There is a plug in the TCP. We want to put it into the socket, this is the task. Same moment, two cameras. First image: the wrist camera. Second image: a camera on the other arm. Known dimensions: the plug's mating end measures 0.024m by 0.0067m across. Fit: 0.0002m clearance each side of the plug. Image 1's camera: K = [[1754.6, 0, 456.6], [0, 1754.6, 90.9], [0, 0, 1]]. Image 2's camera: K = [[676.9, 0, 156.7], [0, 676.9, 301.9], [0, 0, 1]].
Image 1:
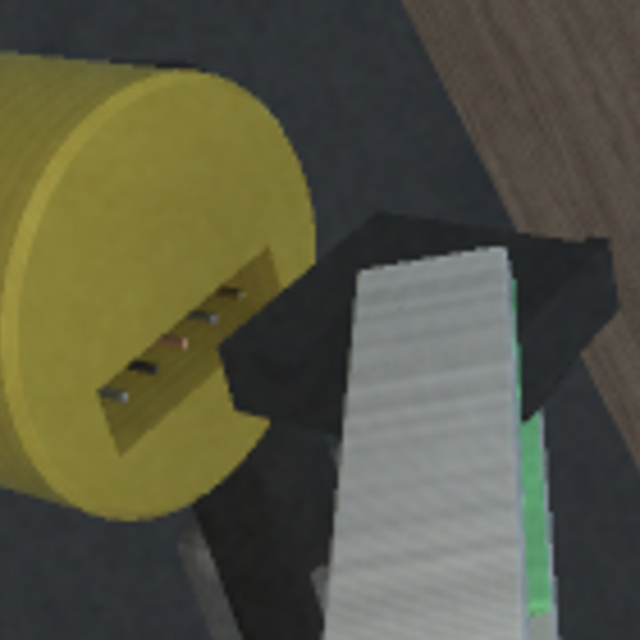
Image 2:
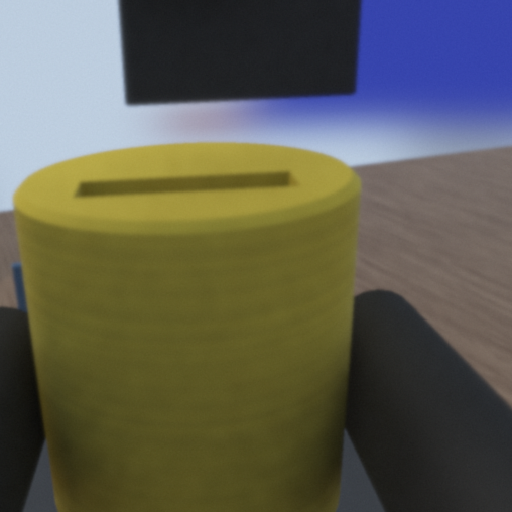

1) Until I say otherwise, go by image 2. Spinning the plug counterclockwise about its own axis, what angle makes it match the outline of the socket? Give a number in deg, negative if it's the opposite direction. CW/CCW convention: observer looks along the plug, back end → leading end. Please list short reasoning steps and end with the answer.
Across its leading end, its midline runs from (127, 102) to (348, 91)
Matched to the socket, that would run from (127, 102) to (347, 90)
So it's rolled about 2° clockwise
Final answer: 2
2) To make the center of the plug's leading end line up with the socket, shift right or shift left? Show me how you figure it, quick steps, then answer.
Leading end at (237, 96), socket at (185, 184)
Gap along the axis ≈ 8.8 mm
Pushed straight in, it lands at (237, 177)
Its miss has a component of 52.5 px right
Scale that way ≈ 8.88 px/mm
Offset = 52.5 / 8.88 = 5.9 mm
Final answer: Left
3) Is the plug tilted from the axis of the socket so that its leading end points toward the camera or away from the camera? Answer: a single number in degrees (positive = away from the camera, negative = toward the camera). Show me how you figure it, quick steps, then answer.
If it were straight, the plug would be seen about 83° from end-on
It's seen about 83° from end-on
Its back end leans 83 - 83 = 0°
Final answer: 0
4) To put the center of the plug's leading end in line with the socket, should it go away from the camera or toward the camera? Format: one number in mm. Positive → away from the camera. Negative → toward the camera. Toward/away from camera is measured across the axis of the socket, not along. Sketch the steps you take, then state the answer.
Image 2: leading end at (237, 96), socket at (185, 184)
Image 1: leading end at (306, 306), socket at (197, 346)
Let g be the gap along the axis, d the offset away from image 2's camera, and s the offset to the right in image 2
s ≈ 5.9 mm
In image 2 it looks 9.1 mm out along the axis: 0.97 g + 0.24 d - 0.01 s = 9.1
In image 1 it looks -5.6 mm across the axis (down is positive): -0.78 d - 0.62 s = -5.6
Solving: g = 8.8 mm, d = 2.5 mm
Final answer: -2.5
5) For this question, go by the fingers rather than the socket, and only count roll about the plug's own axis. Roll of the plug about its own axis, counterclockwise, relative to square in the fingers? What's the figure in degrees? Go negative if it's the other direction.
-3
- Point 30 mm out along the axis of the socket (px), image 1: (469, 405)
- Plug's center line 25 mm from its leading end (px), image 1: (541, 351)
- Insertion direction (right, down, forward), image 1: [-0.83, -0.08, 0.56]
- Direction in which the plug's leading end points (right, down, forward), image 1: [-0.83, -0.08, 0.56]
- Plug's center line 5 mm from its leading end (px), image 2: (236, 48)
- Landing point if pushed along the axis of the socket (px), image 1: (232, 292)
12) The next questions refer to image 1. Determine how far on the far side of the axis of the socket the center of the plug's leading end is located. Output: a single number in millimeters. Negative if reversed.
3.2
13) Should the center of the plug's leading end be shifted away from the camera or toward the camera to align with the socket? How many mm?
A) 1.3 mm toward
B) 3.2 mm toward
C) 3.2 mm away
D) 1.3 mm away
B
